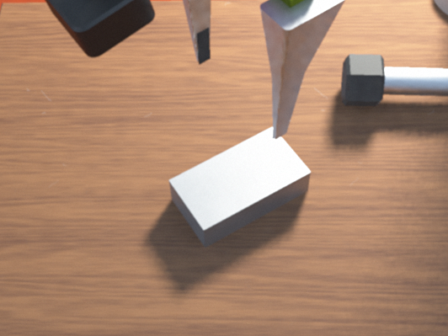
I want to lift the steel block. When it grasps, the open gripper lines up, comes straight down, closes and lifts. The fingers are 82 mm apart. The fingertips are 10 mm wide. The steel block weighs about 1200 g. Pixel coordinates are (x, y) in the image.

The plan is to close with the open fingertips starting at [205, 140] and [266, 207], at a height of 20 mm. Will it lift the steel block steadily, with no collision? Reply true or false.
true
